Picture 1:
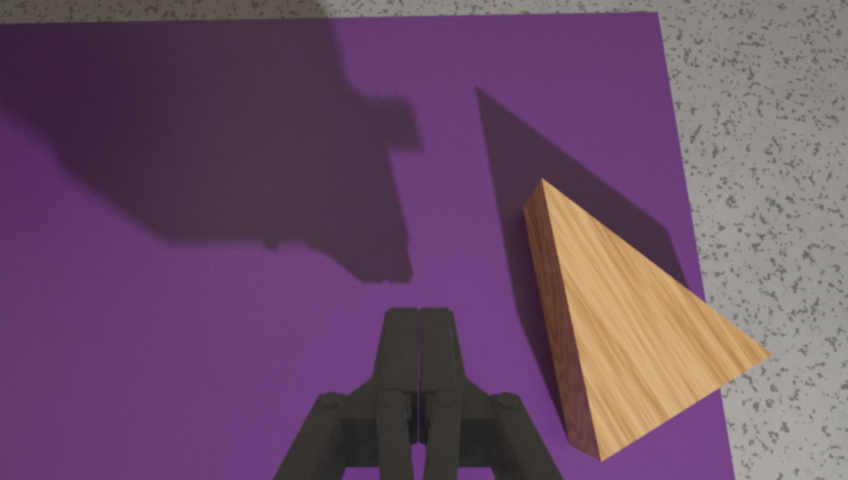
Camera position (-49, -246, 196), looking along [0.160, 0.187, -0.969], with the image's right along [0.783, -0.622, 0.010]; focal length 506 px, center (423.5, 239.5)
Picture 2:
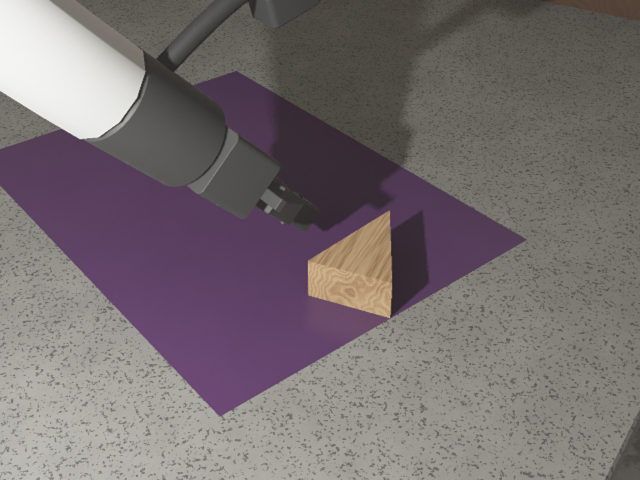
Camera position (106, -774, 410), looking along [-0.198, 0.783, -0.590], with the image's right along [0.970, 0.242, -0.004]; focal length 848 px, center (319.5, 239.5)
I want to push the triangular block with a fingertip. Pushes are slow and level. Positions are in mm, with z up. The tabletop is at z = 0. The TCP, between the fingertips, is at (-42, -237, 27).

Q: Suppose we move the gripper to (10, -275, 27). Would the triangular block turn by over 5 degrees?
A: No.
